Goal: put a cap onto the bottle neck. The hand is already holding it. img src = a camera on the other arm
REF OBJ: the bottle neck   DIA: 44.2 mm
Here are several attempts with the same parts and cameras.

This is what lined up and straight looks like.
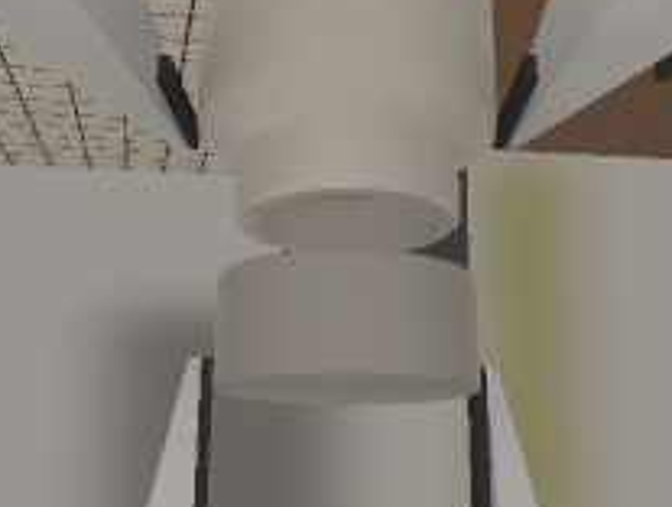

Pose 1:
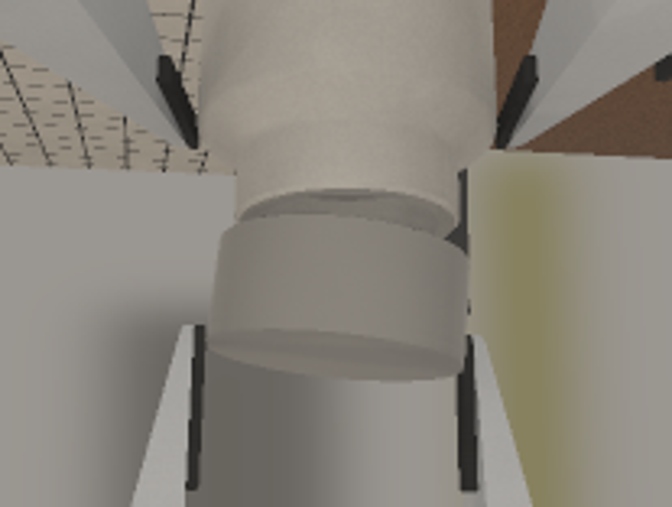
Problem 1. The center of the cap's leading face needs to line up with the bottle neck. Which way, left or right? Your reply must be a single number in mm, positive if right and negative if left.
0
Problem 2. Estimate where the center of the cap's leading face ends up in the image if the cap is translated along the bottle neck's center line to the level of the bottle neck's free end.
[344, 231]
